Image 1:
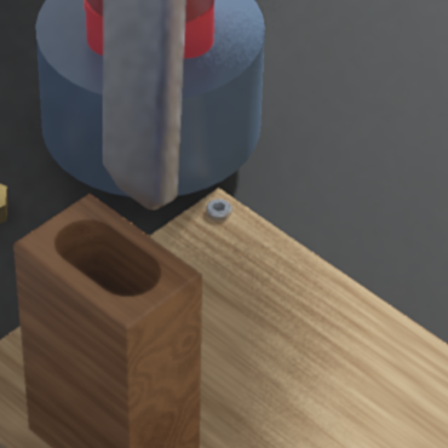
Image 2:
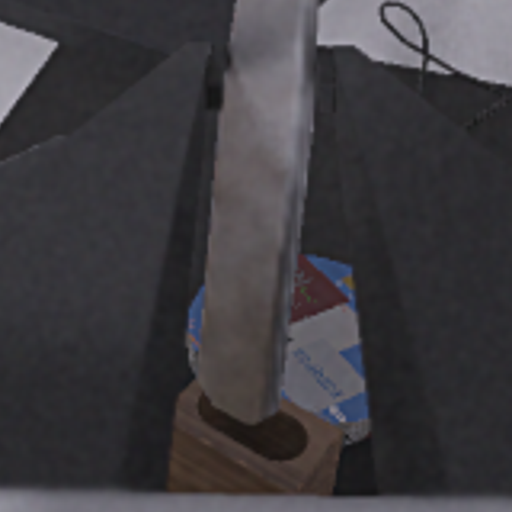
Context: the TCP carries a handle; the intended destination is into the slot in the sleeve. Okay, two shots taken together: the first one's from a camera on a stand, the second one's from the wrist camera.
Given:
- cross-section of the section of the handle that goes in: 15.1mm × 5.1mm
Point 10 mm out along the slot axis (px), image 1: (106, 214)
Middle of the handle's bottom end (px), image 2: (235, 409)
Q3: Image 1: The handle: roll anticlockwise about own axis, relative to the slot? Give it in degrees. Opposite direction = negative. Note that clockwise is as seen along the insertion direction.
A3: +1
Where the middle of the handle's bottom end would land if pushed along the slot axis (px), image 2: (229, 451)
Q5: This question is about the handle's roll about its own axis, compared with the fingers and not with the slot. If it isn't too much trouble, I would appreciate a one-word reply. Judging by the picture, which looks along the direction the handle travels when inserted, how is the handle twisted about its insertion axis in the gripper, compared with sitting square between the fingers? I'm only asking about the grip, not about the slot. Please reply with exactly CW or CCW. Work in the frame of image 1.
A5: CW
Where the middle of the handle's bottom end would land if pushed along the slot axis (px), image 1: (140, 232)
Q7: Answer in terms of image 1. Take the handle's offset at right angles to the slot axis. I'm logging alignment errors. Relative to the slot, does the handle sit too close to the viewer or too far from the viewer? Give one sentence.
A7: It sits too far from the viewer.
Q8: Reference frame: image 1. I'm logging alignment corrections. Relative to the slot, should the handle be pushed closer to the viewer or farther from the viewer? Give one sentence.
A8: It should be pushed closer to the viewer.
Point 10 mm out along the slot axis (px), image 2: (259, 376)
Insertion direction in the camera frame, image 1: [-0.05, 0.73, 0.69]
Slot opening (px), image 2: (252, 421)
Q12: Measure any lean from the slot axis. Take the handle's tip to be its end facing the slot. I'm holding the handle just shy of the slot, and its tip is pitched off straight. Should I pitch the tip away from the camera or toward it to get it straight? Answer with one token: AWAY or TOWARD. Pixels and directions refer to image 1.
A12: TOWARD
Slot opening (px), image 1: (107, 257)
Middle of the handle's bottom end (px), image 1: (139, 193)
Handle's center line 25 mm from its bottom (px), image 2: (248, 282)
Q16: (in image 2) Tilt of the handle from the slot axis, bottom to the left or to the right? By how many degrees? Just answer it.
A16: Right, 2°
